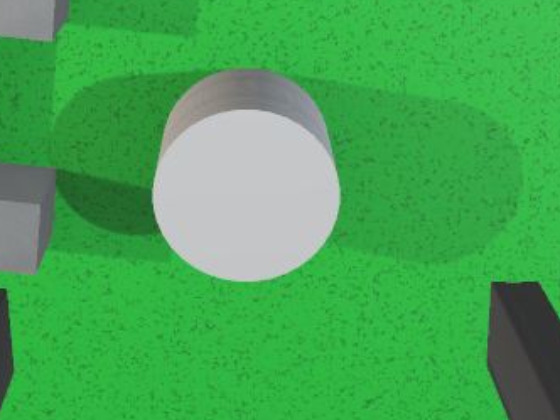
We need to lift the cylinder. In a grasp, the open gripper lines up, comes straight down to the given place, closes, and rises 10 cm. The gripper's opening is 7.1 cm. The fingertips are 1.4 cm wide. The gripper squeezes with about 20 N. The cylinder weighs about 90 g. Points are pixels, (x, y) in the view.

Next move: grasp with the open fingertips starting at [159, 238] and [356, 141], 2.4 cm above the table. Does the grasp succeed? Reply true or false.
true
